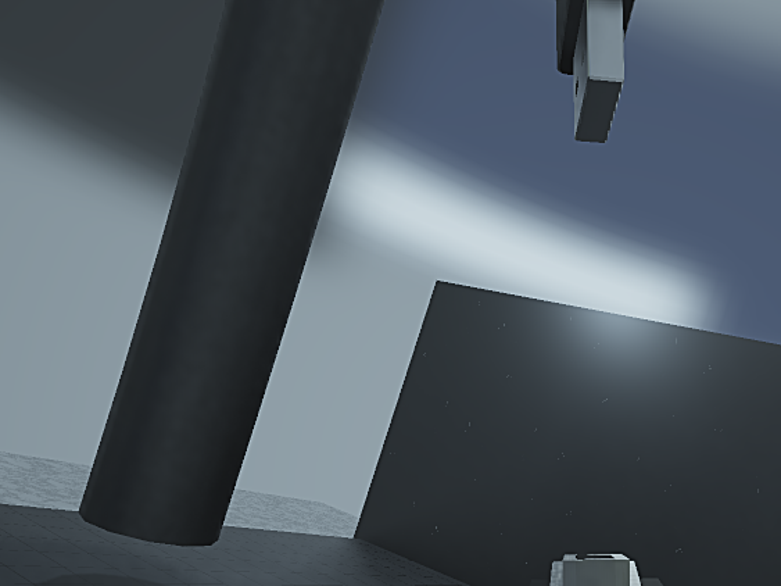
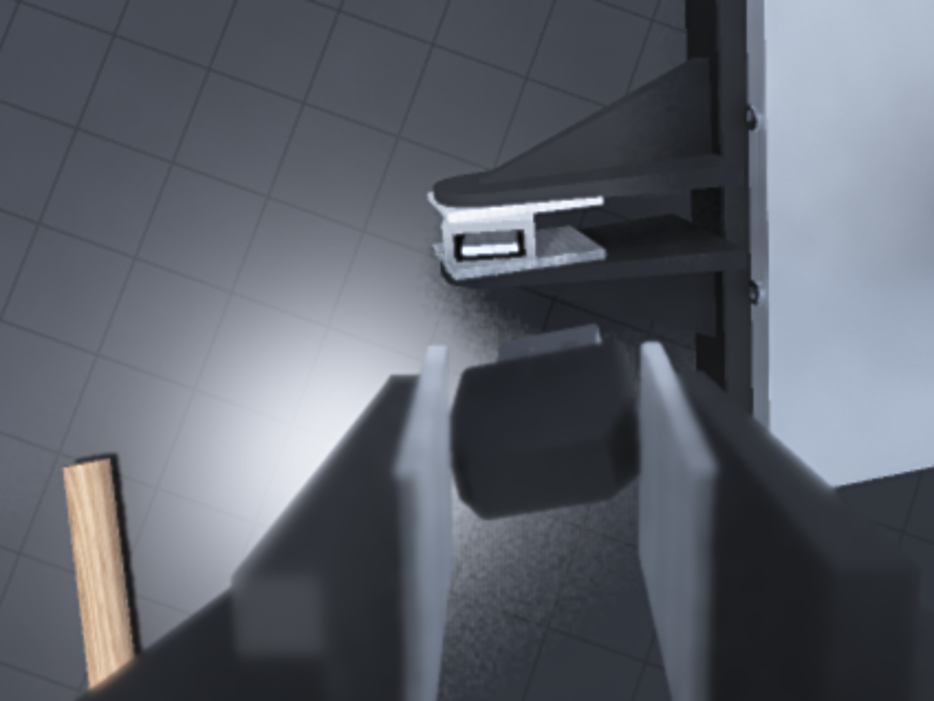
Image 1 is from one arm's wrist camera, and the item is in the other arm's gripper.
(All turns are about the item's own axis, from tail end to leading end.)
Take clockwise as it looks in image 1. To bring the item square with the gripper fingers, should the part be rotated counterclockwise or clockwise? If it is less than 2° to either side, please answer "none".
Counterclockwise
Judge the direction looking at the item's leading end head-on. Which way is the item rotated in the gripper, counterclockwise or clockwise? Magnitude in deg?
Clockwise, 12°
